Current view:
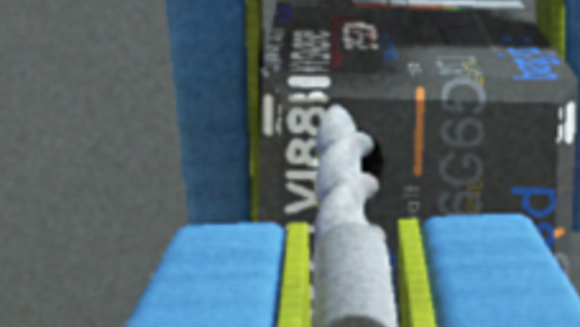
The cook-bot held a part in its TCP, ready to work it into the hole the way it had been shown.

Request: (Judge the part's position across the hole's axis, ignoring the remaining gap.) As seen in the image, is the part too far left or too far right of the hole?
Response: Too far left

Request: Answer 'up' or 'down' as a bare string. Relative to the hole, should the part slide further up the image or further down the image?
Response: down
